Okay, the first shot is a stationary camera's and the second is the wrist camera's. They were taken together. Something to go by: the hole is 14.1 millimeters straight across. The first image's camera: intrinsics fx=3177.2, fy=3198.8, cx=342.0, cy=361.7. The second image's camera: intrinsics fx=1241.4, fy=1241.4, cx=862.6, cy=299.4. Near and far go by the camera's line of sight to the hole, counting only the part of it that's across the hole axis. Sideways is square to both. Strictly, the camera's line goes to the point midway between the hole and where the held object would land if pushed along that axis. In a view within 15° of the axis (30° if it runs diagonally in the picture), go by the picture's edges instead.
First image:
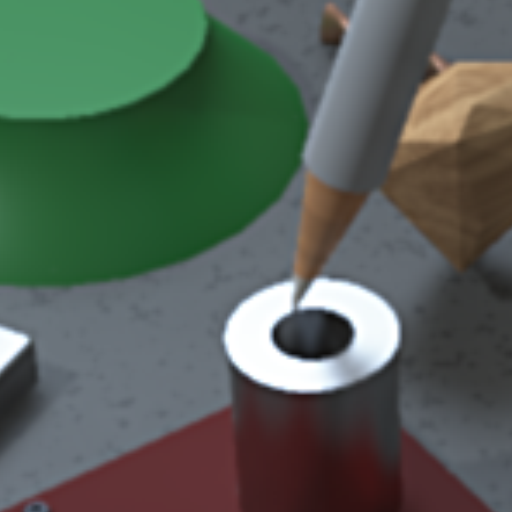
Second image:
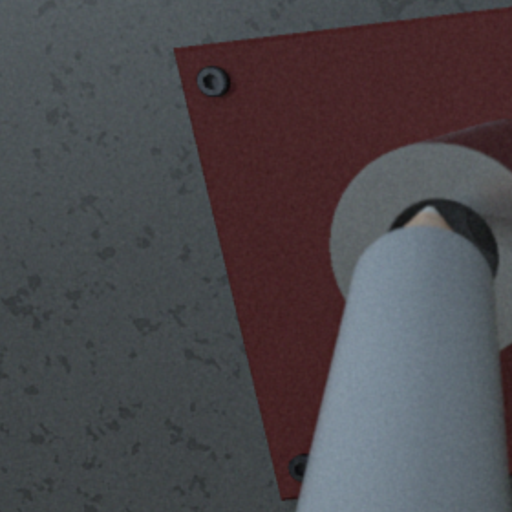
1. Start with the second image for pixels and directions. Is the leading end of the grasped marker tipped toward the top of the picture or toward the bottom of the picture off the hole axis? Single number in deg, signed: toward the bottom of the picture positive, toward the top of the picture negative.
-14.1
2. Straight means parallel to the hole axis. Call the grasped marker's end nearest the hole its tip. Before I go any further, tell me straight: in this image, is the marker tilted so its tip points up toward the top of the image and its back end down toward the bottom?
Yes
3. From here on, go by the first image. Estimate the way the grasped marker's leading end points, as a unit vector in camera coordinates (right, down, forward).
[-0.29, 0.75, 0.59]
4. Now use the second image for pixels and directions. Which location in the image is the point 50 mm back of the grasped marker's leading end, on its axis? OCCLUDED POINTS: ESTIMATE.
(417, 371)
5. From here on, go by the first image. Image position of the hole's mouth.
(312, 334)
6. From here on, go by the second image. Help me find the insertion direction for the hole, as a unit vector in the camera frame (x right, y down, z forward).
[0.00, -0.23, 0.97]
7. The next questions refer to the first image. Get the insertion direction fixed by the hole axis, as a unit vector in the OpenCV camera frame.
[0.03, 0.77, 0.64]
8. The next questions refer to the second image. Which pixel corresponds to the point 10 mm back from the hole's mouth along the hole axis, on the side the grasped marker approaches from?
(413, 271)
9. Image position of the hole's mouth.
(442, 254)
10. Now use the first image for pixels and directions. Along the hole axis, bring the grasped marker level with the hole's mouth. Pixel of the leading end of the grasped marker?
(294, 315)
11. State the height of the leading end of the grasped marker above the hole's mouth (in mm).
1.7 mm
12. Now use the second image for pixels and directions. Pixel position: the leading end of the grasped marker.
(429, 211)
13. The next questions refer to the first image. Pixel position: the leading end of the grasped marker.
(293, 307)
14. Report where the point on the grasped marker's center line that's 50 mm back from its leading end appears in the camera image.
(384, 56)
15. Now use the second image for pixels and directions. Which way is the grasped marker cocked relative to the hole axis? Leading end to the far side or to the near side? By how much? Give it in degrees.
far side, 12.1°
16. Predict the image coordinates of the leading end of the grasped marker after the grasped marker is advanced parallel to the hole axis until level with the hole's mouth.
(434, 209)
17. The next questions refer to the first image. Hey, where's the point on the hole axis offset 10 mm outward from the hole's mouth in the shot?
(310, 285)
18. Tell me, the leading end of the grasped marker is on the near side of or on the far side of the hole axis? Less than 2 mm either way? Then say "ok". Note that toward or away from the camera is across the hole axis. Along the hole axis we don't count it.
far side
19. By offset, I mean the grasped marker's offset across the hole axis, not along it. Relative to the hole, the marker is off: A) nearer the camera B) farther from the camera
B
